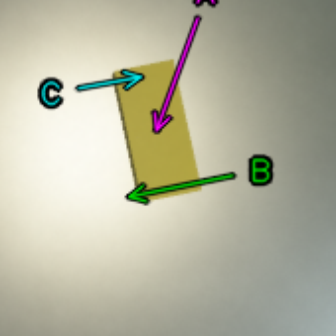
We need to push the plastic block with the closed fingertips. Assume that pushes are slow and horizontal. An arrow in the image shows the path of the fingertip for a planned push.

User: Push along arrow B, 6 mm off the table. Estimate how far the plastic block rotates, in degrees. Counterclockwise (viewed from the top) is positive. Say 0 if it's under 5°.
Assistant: -47
